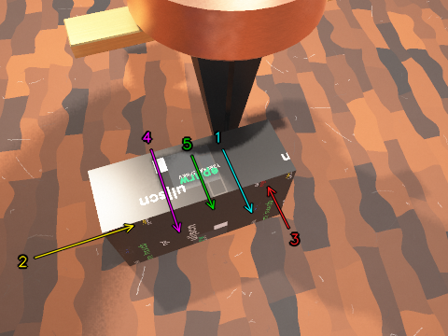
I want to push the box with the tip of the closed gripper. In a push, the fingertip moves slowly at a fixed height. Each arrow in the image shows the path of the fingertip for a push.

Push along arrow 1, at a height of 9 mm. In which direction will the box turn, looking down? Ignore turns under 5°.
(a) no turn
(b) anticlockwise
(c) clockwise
c
